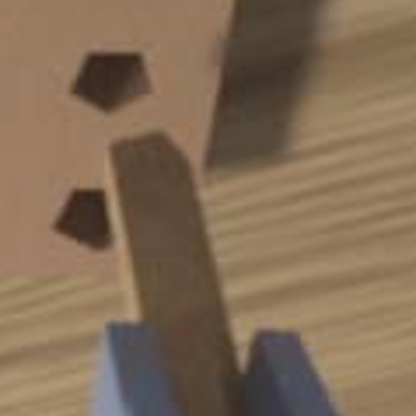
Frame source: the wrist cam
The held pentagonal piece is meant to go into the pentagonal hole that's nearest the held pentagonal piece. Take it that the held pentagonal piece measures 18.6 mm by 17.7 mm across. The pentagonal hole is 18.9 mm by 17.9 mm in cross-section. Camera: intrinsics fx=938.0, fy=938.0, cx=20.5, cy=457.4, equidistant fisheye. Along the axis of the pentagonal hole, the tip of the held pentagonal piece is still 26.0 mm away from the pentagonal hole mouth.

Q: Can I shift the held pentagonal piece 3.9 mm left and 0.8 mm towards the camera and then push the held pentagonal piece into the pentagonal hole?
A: No. Tilt the held pentagonal piece's back end 3° left, pivoting on its tip. Twist it 18° clockwise, as seen from its back end. Then make that move, and guide it straight in.

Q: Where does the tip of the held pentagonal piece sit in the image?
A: [143, 162]

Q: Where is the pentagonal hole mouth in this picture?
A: [113, 82]

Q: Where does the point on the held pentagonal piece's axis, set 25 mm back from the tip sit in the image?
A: [163, 254]

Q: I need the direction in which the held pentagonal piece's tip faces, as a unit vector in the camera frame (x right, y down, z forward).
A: [-0.08, -0.89, 0.45]

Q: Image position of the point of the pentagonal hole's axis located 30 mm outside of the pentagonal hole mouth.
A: [126, 175]

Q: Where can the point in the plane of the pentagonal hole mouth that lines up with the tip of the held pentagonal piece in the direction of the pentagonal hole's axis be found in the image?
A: [131, 82]
